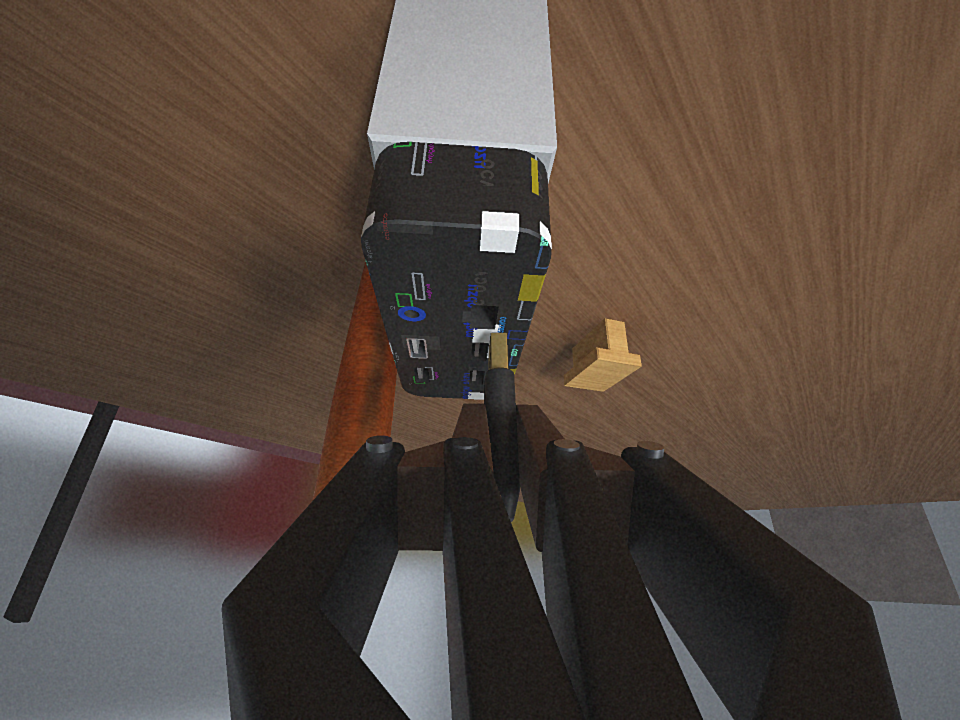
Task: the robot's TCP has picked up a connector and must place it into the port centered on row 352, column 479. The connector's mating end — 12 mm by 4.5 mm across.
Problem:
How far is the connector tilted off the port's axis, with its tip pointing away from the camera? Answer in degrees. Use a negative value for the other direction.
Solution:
1

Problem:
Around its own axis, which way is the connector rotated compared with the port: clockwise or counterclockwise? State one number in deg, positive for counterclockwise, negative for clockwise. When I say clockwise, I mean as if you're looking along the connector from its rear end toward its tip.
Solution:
1

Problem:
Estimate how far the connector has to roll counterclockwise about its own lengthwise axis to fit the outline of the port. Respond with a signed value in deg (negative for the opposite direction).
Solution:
-1

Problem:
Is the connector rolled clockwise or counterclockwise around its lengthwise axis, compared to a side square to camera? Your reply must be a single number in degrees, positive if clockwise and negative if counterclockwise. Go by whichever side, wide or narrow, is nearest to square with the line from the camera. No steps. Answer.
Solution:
5

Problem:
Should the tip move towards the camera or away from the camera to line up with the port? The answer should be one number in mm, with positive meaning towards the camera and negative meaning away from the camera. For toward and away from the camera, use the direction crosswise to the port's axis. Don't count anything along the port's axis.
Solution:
-12

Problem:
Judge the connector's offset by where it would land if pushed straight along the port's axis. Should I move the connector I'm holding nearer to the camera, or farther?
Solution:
I should move it farther.

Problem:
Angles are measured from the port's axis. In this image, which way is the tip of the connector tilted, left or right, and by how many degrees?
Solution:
Left, 2 degrees

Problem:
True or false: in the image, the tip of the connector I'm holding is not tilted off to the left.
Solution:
False
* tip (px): [497, 342]
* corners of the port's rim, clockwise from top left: [472, 342], [489, 343], [486, 361], [470, 360]
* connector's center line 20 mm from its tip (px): [499, 408]
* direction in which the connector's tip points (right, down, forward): [-0.01, -0.89, 0.45]
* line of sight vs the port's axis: 63°
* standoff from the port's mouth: 3 mm
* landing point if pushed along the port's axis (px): [497, 334]
